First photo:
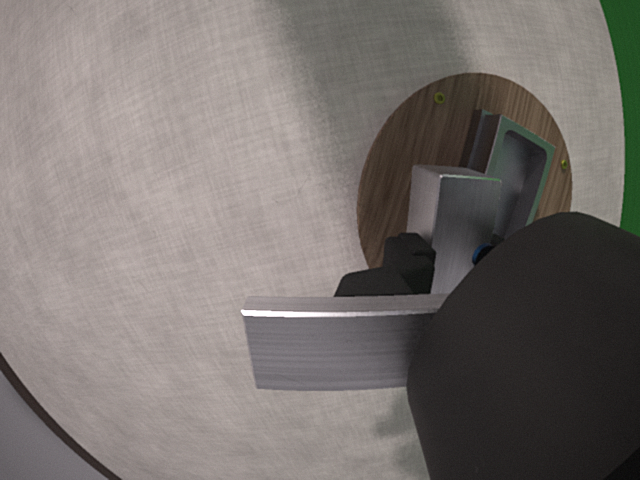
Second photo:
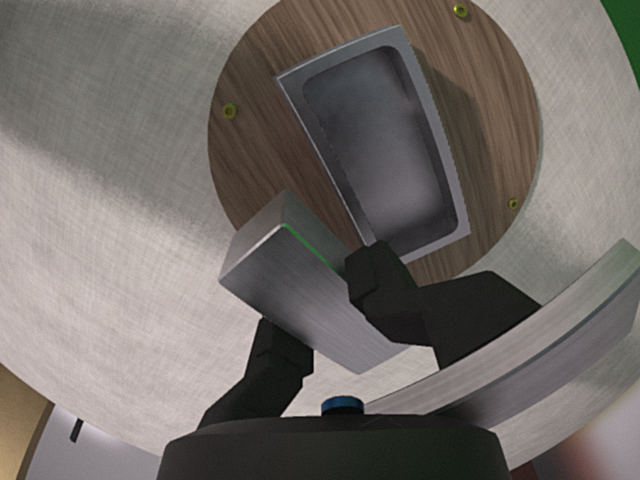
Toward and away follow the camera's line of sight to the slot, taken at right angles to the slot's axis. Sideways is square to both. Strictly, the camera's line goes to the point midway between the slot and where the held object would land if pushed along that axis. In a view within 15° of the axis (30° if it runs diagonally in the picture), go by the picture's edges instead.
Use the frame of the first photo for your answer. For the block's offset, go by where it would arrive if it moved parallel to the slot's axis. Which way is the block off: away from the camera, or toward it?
toward
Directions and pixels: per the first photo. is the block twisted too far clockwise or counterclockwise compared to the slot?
counterclockwise
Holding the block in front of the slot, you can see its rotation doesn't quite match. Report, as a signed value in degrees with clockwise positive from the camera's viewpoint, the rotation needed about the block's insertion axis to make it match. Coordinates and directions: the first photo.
+14 degrees
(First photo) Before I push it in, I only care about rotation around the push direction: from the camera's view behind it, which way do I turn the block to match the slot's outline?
Clockwise
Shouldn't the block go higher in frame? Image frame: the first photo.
Yes
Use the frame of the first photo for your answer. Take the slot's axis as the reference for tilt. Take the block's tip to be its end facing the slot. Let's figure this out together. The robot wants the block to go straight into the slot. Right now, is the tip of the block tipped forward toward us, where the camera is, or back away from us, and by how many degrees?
Forward toward us, 2 degrees.
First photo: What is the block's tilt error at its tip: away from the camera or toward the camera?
The tip is off by 2° toward the camera.
